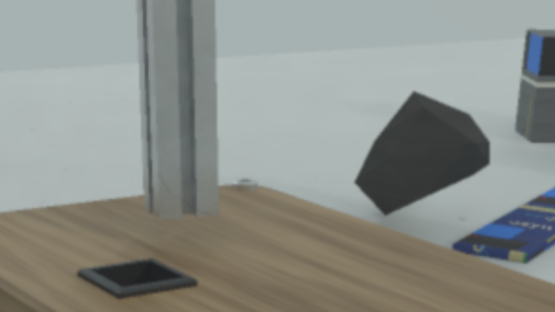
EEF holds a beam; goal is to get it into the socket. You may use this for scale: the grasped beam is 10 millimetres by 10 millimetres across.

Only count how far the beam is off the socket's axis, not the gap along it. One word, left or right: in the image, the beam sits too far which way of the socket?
right
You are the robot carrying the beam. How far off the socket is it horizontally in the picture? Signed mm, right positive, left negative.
+7 mm
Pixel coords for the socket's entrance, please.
(137, 273)
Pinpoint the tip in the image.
(180, 212)
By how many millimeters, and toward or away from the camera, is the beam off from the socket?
25 mm away from the camera.
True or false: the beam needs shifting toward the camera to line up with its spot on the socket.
True
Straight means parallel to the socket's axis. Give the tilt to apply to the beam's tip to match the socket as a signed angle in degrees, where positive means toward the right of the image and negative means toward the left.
-2°
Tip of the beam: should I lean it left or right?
Left.
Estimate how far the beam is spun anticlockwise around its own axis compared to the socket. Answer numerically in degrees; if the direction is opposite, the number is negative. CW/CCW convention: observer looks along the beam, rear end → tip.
-15
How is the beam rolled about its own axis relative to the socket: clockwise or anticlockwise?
Clockwise
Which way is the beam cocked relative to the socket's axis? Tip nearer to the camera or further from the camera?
Nearer
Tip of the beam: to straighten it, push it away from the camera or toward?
Away
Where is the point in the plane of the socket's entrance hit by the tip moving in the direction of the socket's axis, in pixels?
(180, 231)
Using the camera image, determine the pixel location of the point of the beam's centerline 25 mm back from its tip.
(176, 54)
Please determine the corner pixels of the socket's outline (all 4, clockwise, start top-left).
(89, 269), (150, 260), (185, 277), (122, 287)
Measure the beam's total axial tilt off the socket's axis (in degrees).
5°
